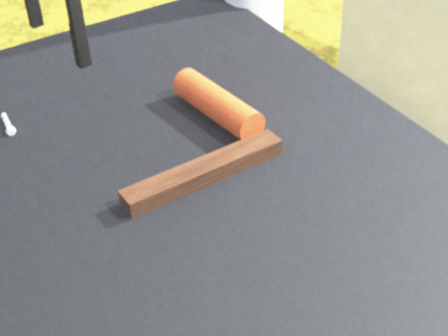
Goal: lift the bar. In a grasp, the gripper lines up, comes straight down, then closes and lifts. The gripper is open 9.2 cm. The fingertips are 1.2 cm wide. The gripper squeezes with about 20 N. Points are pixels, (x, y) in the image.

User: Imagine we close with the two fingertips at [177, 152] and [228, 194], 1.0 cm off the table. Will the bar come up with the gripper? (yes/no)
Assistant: yes
